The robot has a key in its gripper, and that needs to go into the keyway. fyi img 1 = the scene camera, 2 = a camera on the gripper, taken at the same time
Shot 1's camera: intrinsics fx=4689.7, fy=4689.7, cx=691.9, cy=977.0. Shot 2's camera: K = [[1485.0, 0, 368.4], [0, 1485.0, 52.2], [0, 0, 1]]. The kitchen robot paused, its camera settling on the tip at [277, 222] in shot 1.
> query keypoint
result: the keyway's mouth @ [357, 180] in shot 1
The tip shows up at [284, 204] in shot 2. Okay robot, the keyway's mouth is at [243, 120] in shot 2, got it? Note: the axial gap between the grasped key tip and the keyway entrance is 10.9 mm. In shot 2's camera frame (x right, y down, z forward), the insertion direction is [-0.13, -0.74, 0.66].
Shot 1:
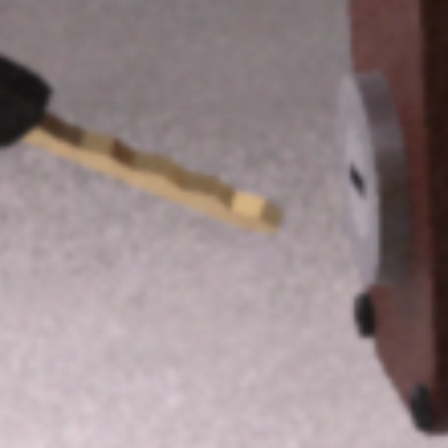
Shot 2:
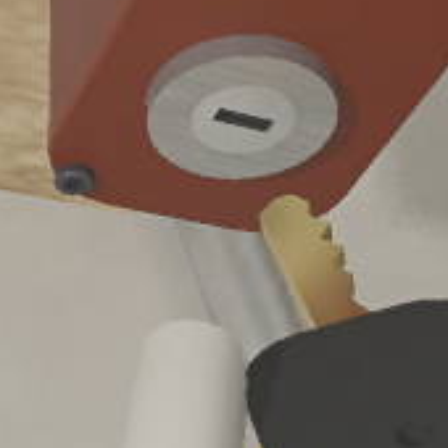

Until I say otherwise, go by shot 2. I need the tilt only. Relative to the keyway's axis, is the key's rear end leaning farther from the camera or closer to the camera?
closer
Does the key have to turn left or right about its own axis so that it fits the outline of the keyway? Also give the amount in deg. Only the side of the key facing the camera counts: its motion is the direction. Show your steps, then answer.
Across its tip, its midline runs from [275, 206] to [292, 202]
Matched to the keyway, that would run from [276, 202] to [292, 206]
So it's rolled about 30° left
Answer: 30° right
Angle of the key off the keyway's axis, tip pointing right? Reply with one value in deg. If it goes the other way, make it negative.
-11
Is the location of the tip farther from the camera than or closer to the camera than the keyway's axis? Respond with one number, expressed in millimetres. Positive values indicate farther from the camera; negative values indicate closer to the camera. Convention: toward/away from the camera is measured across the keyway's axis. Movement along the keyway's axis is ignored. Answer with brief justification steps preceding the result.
Shot 2: tip at [284, 204], keyway at [243, 120]
Shot 1: tip at [277, 222], keyway at [357, 180]
Let g be the gap along the axis, d the offset away from shot 2's camera, and s the offset to the right in shot 2
s ≈ 4.1 mm
In shot 2 it looks 11.4 mm out along the axis: 0.77 g + 0.64 d - 0.01 s = 11.4
In shot 1 it looks 3.9 mm across the axis (down is positive): 0.98 d - 0.18 s = 3.9
Solving: g = 10.9 mm, d = 4.7 mm
Answer: 4.7
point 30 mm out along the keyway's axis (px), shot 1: [108, 204]
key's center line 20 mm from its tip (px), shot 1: [122, 159]
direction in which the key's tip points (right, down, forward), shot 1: [0.88, 0.31, 0.37]
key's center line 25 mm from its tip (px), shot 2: [336, 301]
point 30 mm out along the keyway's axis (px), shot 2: [262, 313]
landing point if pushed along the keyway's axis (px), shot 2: [276, 139]
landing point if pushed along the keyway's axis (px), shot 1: [368, 213]
